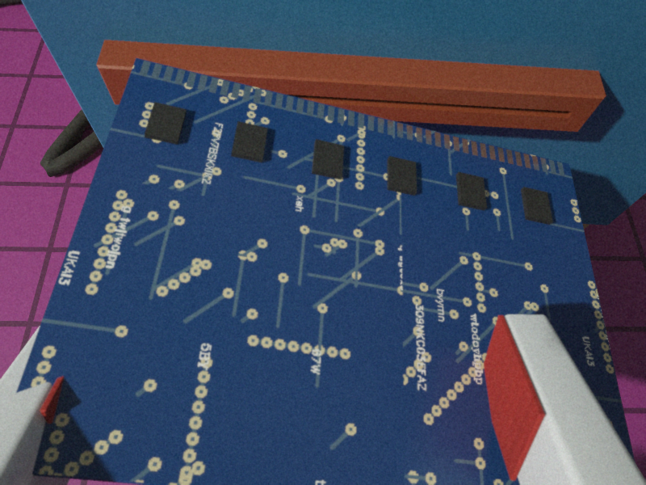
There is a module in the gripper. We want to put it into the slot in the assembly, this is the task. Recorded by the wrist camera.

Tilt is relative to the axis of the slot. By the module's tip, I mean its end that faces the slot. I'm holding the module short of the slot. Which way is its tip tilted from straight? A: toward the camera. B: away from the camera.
B
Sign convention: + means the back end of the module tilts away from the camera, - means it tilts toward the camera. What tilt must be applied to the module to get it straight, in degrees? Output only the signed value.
+2
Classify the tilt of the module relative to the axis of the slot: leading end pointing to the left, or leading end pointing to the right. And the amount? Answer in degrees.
right, 2°
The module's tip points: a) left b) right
b
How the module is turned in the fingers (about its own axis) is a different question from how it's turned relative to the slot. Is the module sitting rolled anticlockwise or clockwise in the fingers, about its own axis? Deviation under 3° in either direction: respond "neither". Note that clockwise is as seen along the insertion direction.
clockwise
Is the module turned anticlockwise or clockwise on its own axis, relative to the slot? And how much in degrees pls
clockwise, 12°
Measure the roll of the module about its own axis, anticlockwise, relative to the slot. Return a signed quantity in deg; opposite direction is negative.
-12
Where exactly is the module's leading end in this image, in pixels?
[370, 117]
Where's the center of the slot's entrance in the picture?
[352, 101]
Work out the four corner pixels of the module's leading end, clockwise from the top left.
[148, 60], [560, 161], [555, 165], [149, 66]
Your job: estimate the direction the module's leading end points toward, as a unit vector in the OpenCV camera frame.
[0.07, -0.87, 0.48]
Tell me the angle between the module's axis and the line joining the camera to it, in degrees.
47°
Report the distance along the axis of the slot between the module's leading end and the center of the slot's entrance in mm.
4.0 mm
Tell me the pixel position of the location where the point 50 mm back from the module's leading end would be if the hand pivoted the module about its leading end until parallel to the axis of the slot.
[374, 377]
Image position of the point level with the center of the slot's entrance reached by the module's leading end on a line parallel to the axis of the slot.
[370, 102]
